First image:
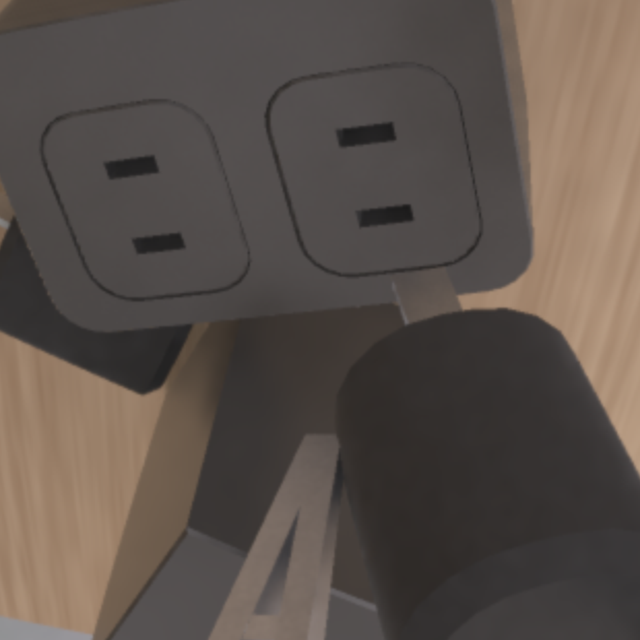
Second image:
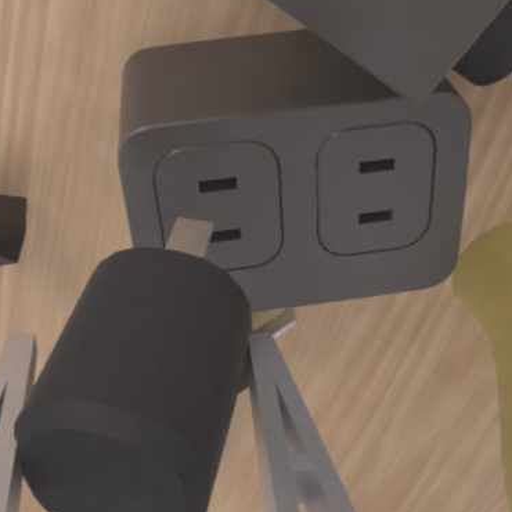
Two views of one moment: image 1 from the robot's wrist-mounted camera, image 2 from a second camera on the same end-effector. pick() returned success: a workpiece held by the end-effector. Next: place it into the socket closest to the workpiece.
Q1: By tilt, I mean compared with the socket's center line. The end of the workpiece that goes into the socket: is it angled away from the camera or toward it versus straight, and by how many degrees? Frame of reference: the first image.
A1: Away from the camera, 4°

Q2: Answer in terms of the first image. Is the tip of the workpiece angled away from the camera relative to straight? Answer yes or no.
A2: yes

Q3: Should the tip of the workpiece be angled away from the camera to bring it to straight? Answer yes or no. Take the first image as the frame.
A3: no

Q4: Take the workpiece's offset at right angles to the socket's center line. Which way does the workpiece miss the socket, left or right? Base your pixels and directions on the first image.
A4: right

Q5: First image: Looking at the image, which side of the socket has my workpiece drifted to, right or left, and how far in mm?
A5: Right, 7.7 mm

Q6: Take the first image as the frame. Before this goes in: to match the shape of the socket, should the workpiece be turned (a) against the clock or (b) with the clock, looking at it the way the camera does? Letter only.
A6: a

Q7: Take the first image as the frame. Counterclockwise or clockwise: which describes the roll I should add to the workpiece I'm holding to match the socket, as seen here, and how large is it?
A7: Counterclockwise, 8°.

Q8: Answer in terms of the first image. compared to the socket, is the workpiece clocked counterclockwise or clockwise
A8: clockwise

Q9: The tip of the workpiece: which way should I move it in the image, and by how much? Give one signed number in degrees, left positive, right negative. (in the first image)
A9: -15°

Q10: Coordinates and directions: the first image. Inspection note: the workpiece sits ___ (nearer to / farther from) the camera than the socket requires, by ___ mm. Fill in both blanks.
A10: Farther from, 5.1 mm
